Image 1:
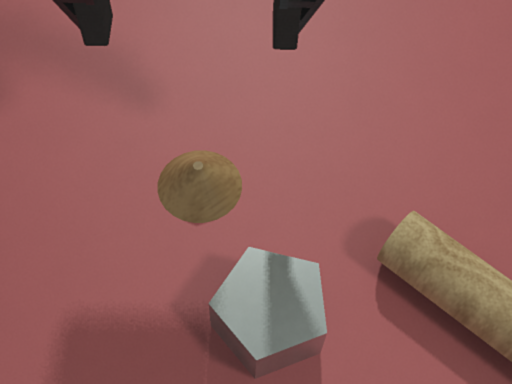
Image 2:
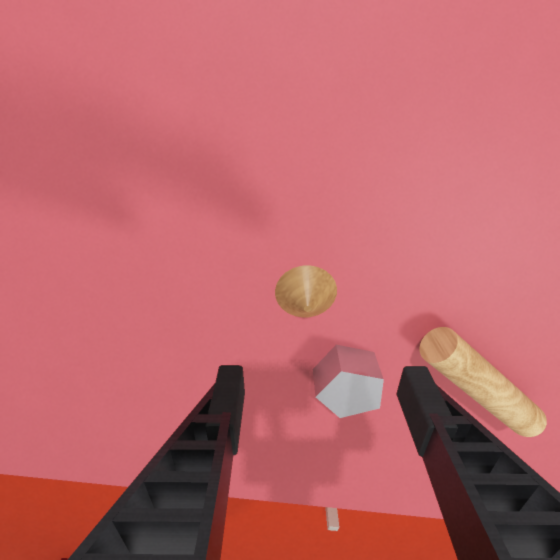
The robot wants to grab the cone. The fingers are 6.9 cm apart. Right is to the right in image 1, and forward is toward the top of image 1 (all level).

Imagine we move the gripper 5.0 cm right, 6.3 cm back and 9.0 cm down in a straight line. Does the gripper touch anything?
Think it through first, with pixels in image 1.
Path of the gripper's tip: (191, 31) to (296, 256)
Height above the table: 9.8 cm to 0.8 cm
After 10.7 cm, a finger hits the wooden rod at (382, 247).
Answer: Yes
